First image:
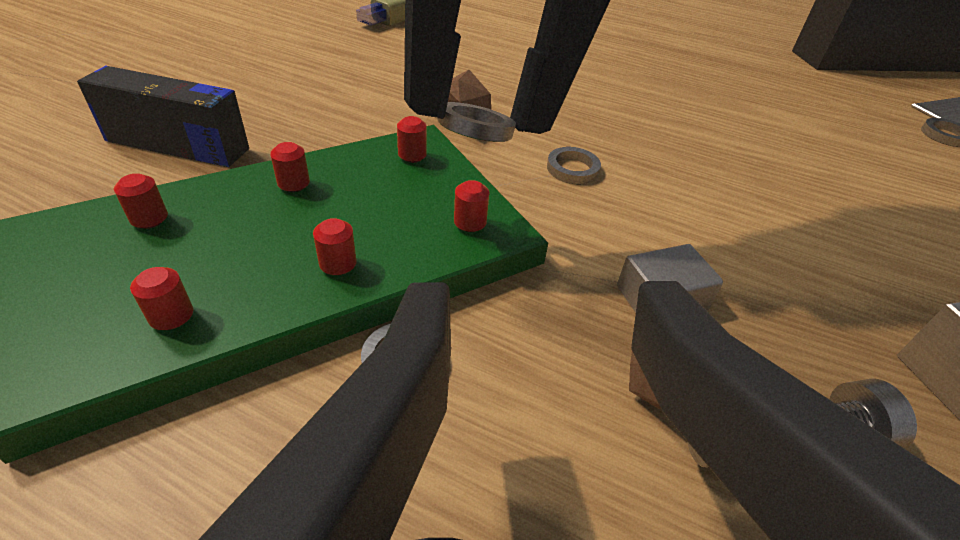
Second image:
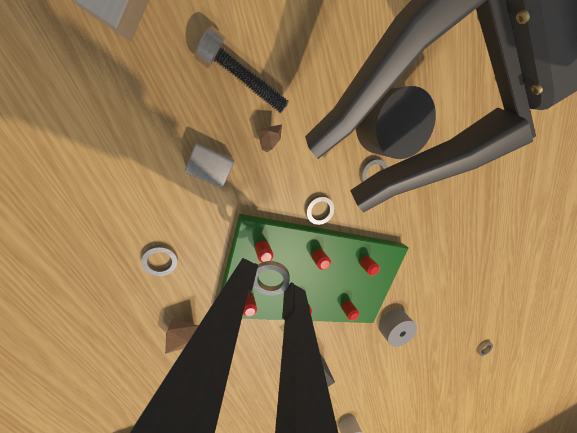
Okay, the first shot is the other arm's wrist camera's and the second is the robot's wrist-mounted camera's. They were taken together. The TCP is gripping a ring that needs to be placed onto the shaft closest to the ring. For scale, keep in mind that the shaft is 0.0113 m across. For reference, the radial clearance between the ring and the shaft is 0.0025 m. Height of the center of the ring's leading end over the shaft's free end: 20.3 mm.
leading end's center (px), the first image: (475, 128)
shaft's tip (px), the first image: (472, 186)
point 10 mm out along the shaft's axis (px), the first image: (474, 160)
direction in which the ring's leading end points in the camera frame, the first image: [-0.23, 0.86, 0.46]
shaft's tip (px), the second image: (266, 257)
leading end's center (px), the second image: (271, 276)
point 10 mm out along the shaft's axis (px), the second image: (269, 265)
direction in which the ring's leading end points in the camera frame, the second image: [0.03, -0.43, 0.90]
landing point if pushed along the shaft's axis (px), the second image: (265, 259)
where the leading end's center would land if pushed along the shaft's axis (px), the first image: (471, 184)
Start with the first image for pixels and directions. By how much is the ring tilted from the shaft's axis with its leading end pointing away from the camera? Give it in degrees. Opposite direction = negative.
-15
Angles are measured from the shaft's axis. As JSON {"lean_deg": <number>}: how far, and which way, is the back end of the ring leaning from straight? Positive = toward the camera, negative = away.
{"lean_deg": -15}
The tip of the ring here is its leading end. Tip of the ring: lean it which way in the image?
Right
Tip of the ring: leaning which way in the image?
Left
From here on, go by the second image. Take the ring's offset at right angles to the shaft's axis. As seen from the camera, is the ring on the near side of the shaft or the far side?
far
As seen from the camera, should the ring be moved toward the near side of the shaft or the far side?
near
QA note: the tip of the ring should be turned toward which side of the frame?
Left
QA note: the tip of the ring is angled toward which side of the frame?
Right
